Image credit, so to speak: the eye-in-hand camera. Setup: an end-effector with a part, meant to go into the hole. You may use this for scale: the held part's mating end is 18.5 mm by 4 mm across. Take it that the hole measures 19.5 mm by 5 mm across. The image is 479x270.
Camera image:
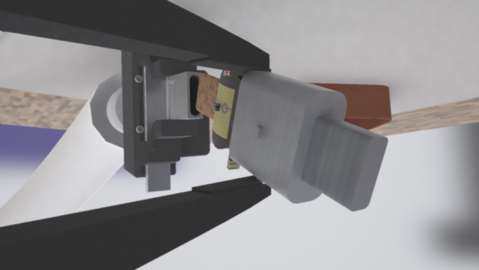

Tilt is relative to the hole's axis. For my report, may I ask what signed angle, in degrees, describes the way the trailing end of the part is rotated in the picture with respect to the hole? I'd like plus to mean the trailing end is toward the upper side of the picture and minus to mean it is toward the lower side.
-17°

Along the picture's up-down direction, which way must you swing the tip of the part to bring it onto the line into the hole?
Downward

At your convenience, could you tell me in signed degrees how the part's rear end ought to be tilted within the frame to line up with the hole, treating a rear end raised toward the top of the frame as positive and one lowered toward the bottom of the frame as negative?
+17°

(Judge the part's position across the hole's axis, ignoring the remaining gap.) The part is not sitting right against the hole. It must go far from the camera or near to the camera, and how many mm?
Far from the camera, by 2.5 mm.

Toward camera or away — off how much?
2.5 mm toward the camera.

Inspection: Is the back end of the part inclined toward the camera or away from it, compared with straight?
The back end is inclined 6° toward the camera.

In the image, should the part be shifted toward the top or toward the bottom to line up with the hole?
Toward the bottom

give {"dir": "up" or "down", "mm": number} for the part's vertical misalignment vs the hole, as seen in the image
{"dir": "up", "mm": 1.1}

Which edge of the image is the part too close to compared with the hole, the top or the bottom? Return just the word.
top
